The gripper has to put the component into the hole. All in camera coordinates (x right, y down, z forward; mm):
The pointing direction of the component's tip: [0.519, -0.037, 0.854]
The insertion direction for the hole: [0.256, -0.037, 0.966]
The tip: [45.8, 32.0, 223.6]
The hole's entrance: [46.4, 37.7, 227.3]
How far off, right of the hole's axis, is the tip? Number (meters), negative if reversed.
+0.0003
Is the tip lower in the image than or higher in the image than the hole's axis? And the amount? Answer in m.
higher, 0.0058 m
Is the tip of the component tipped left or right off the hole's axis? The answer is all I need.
right
